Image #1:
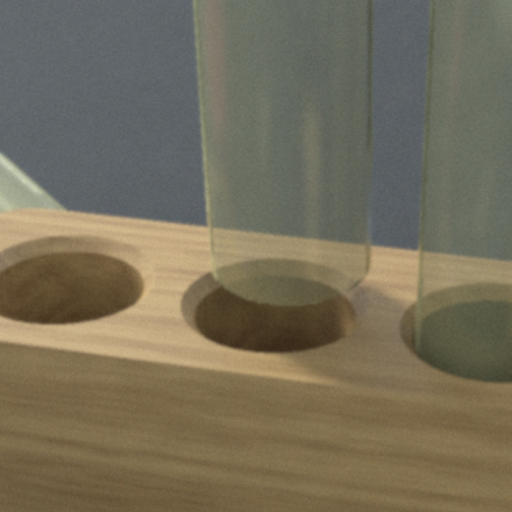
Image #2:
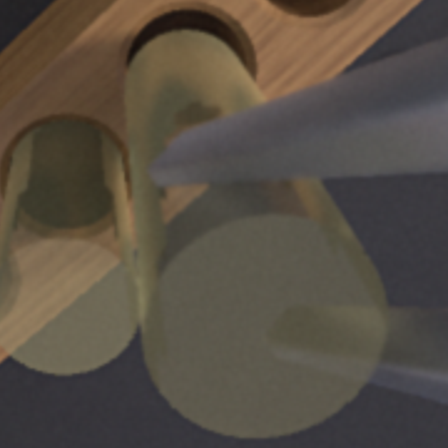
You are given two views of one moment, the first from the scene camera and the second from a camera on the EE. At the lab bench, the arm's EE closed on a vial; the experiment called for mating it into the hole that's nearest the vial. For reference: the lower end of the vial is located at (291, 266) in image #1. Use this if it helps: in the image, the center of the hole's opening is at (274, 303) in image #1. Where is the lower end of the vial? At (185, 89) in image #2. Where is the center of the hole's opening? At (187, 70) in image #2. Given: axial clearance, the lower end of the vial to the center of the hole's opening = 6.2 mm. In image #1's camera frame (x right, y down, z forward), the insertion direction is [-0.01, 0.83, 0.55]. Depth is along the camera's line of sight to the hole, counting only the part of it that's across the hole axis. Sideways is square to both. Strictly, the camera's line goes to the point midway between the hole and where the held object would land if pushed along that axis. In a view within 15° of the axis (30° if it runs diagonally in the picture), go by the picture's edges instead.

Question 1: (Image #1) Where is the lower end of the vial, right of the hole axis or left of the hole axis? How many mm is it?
Right, 3 mm
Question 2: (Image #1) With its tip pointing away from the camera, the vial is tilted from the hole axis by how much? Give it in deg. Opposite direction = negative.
+3
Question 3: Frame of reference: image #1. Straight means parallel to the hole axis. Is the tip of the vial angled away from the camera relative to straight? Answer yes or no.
yes
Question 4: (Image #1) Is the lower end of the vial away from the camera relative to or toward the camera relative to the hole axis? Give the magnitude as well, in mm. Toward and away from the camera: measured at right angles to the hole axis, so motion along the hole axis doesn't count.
0 mm
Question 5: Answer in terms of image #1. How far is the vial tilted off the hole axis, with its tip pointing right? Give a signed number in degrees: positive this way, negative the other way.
+1
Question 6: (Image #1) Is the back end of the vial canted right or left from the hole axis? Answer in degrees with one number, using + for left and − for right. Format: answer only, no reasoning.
+1
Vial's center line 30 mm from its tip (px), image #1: (285, 83)
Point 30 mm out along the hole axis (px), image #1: (272, 121)
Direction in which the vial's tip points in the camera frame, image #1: [0.01, 0.81, 0.59]
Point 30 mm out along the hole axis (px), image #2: (206, 113)
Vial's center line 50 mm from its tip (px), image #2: (212, 165)
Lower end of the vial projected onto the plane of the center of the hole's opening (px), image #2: (182, 81)
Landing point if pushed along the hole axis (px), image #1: (291, 302)
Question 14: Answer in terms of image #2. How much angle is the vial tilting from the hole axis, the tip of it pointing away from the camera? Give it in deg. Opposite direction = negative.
+3
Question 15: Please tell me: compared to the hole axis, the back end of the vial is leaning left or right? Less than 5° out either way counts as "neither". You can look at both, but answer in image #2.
neither
